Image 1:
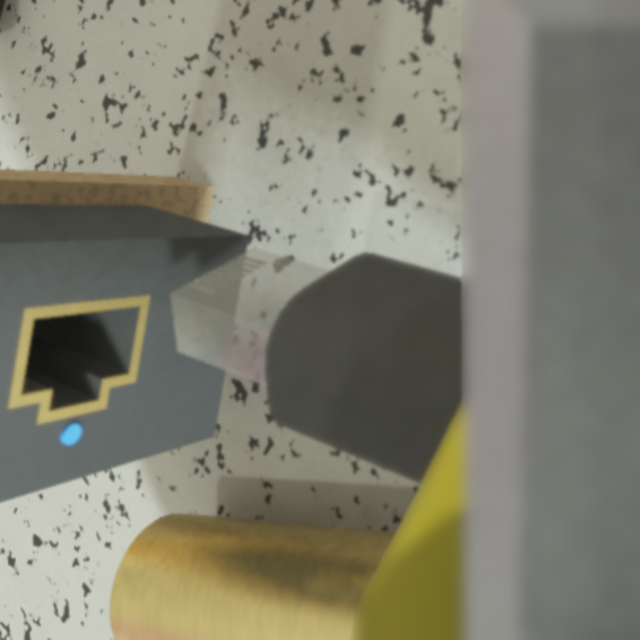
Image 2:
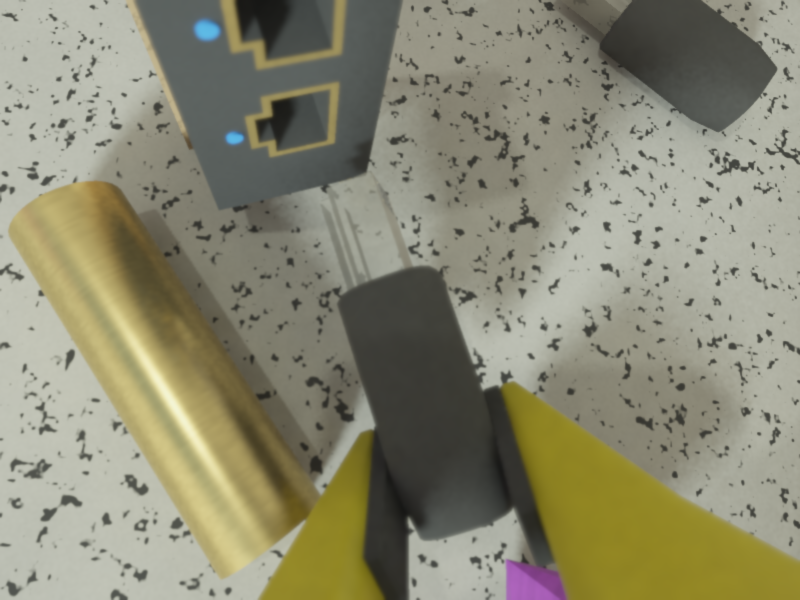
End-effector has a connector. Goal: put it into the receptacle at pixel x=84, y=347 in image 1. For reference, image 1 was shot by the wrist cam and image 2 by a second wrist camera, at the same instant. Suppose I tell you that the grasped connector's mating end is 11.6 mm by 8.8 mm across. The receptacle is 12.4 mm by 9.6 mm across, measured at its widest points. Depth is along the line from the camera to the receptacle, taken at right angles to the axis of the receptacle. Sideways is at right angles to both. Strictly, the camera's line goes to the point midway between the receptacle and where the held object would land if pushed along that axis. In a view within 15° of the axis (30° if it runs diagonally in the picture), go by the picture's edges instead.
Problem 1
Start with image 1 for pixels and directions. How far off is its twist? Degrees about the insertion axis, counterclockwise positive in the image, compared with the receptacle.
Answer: +21
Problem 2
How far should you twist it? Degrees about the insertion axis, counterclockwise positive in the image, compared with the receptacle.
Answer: -21
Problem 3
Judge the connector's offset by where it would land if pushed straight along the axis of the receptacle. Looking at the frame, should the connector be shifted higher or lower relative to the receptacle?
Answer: Lower
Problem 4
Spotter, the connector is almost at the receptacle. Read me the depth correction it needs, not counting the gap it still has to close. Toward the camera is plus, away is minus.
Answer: +6 mm
